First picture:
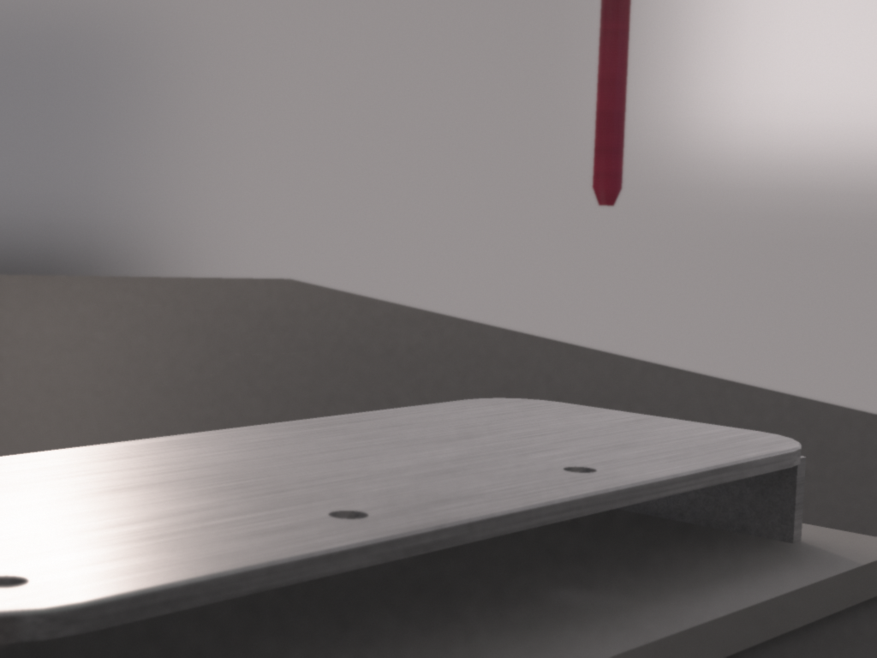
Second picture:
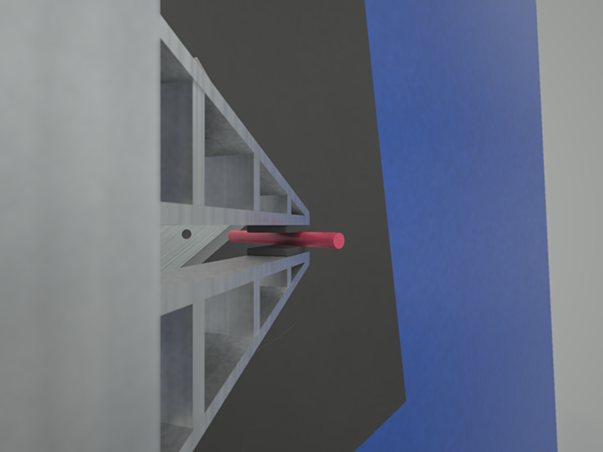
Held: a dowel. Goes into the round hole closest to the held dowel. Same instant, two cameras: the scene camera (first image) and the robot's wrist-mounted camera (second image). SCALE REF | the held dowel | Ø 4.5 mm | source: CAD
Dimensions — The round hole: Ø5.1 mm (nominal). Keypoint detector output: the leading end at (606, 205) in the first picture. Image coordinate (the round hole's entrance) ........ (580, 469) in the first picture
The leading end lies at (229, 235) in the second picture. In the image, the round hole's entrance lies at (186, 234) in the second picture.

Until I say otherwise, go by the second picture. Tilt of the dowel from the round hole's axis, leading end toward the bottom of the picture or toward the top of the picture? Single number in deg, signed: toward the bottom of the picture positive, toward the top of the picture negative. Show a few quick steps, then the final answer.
Leading end at (229, 235)
50 mm back along its center line: (308, 239)
If it were straight, that would be at (308, 239)
The difference has a component of 0.0 px toward the top of the picture
At about 3.19 px/mm, that's 0.0 / 3.19 = 0.0 mm
Its rear end leans asin(0.0 / 50) = 0° that way
=> 0
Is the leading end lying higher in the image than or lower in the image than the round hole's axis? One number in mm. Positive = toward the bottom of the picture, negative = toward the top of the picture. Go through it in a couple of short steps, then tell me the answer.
Leading end at (229, 235), round hole at (186, 234)
Gap along the axis ≈ 40.3 mm
Pushed straight in, it lands at (190, 233)
Its miss has a component of 0.6 px toward the top of the picture
Scale that way ≈ 1.95 px/mm
Offset = 0.6 / 1.95 = 0.3 mm
=> -0.3
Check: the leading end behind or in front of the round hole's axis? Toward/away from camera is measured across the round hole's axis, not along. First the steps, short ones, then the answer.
The second picture: leading end at (229, 235), round hole at (186, 234)
The first picture: leading end at (606, 205), round hole at (580, 469)
Let g be the gap along the axis, d the offset away from the second picture's camera, and s the offset downward in the second picture
s ≈ -0.3 mm
In the second picture it looks 17.2 mm out along the axis: 0.38 g + 0.93 d = 17.2
In the first picture it looks 39.8 mm out along the axis: 0.98 g + 0.04 d - 0.17 s = 39.8
Solving: g = 40.5 mm, d = 2.0 mm
=> Behind
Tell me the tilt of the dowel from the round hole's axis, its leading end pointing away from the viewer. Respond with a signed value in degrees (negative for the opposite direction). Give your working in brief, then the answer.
Leading end at (229, 235)
50 mm back along its center line: (308, 239)
If it were straight, that would be at (308, 239)
The difference has a component of 0.0 px toward the viewer
At about 2.37 px/mm, that's 0.0 / 2.37 = 0.0 mm
Its rear end leans asin(0.0 / 50) = 0° that way
=> 0
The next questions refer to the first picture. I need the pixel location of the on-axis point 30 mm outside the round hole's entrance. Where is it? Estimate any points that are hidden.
(589, 273)
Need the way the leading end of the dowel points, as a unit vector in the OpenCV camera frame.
[-0.04, 1.00, 0.09]
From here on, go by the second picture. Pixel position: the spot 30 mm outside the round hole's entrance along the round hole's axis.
(213, 235)
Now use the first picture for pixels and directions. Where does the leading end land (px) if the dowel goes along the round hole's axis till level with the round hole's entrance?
(593, 469)
